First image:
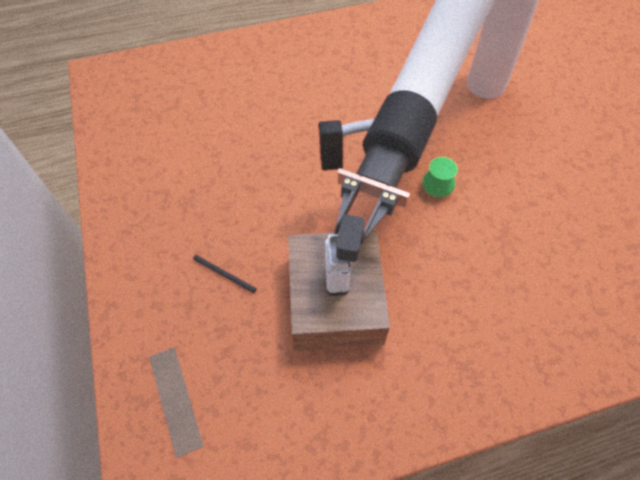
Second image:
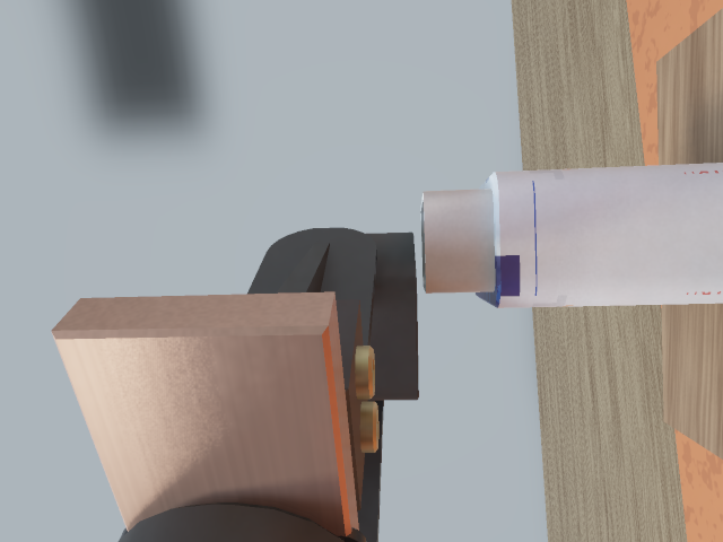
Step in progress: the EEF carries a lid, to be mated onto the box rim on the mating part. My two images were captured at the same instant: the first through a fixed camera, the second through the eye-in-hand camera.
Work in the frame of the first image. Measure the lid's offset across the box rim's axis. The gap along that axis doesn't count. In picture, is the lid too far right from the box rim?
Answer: Yes

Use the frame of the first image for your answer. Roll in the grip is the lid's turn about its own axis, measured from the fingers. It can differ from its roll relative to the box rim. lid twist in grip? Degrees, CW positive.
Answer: -12.2°

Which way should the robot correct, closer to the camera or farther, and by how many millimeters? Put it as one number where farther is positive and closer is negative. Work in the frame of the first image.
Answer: -6 mm

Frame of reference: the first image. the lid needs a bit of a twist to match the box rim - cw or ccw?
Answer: ccw

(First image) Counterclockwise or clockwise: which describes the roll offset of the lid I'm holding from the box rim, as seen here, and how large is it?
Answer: Clockwise, 15.8°.
